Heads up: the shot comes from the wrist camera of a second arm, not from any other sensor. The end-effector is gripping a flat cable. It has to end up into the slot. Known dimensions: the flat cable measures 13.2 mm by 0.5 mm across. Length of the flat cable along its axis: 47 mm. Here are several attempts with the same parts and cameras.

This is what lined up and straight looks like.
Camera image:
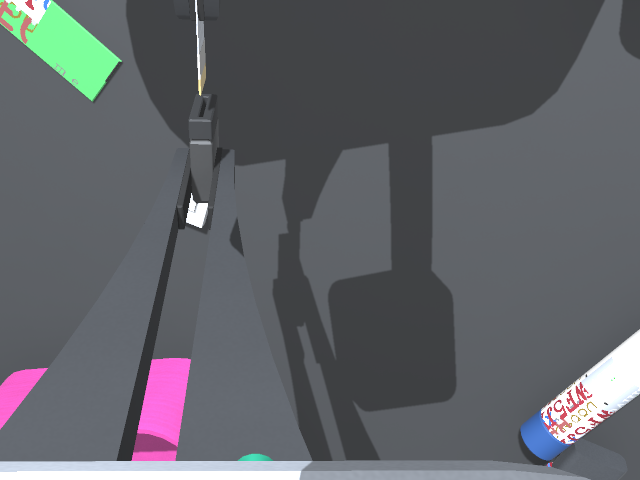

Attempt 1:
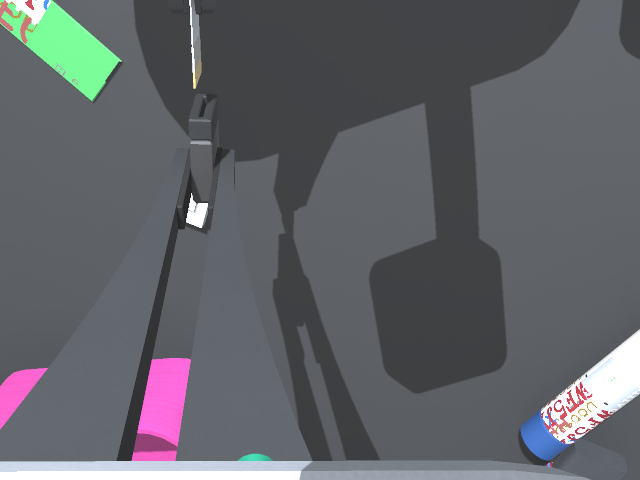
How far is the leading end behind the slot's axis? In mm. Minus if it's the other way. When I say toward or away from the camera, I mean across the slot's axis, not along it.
+2.9

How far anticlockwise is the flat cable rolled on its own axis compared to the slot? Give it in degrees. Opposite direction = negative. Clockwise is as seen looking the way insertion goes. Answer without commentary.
-1

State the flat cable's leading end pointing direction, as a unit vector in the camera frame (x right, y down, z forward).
[-0.05, 0.85, 0.52]

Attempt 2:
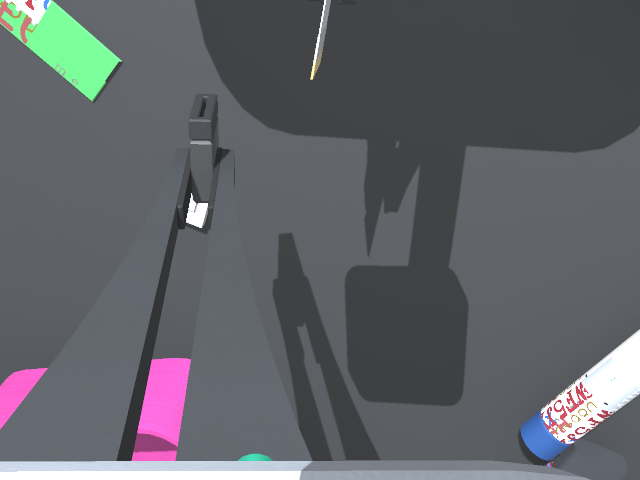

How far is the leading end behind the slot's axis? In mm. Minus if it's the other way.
-6.1

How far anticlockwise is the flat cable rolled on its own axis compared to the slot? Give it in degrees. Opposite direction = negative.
-10

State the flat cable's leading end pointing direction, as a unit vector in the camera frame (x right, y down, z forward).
[-0.17, 0.83, 0.53]

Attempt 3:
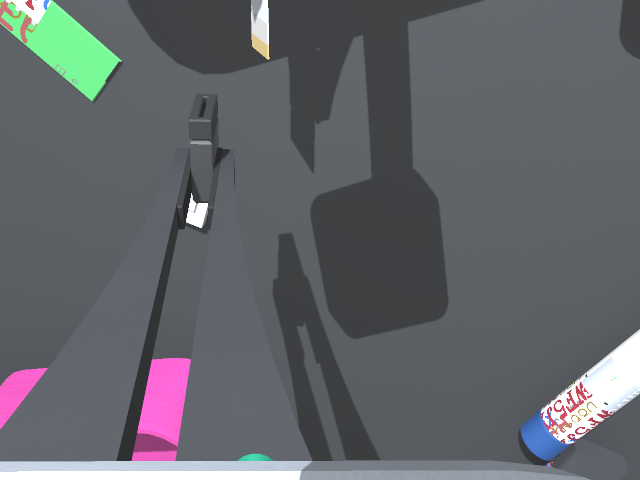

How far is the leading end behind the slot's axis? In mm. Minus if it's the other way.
+28.4

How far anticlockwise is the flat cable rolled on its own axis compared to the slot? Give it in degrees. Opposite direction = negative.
+22

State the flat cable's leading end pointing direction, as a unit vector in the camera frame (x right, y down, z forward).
[-0.03, 0.84, 0.54]

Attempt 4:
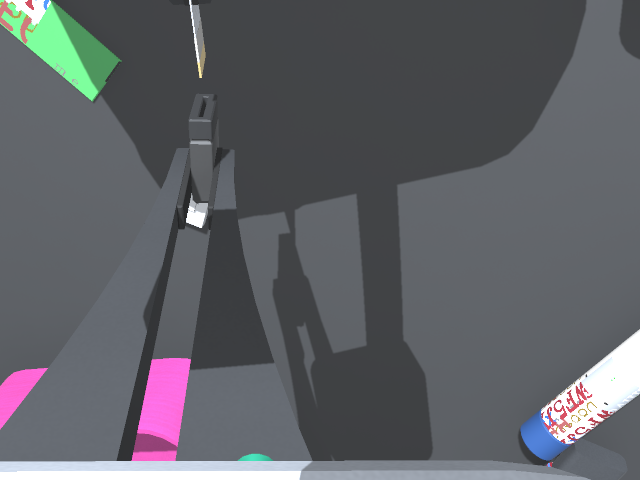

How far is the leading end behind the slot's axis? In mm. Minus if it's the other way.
+4.5

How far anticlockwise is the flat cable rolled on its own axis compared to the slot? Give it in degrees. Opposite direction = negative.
+1

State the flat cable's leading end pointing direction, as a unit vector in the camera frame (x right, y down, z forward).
[0.02, 0.77, 0.63]

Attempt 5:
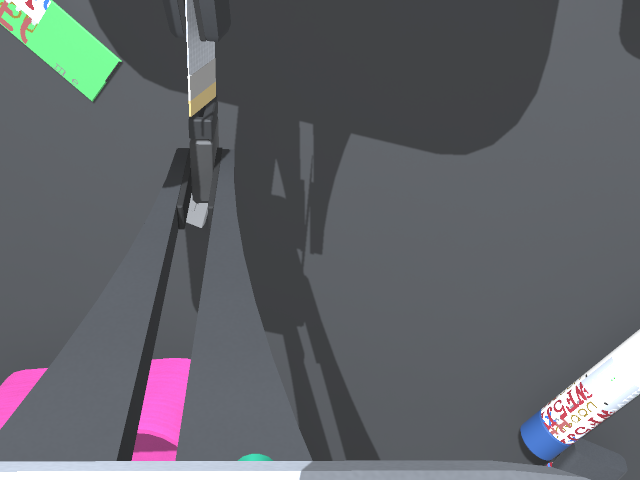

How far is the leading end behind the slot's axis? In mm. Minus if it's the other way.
-8.5

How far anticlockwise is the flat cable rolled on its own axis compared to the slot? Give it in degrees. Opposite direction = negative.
-21

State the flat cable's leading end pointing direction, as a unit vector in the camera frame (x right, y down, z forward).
[-0.08, 0.81, 0.58]

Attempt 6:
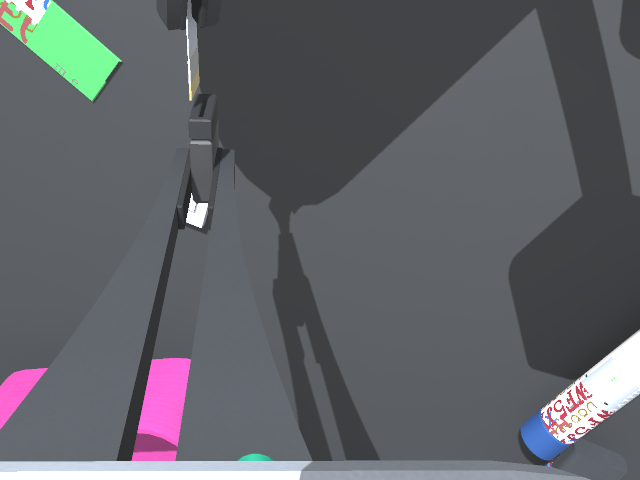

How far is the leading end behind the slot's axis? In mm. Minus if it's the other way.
+4.4

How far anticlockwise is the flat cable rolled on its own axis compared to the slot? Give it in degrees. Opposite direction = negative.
-3

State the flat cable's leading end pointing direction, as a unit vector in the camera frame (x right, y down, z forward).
[-0.05, 0.84, 0.53]

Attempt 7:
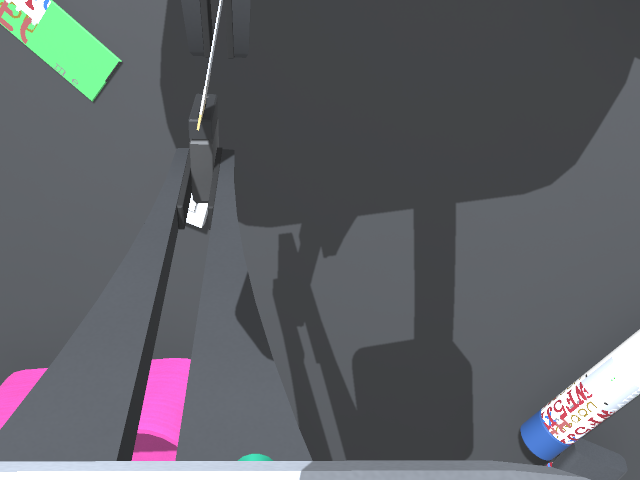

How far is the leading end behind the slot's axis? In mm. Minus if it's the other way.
-9.4

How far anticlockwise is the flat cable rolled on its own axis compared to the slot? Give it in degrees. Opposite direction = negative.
0

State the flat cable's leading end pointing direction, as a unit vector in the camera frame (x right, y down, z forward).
[-0.25, 0.83, 0.51]
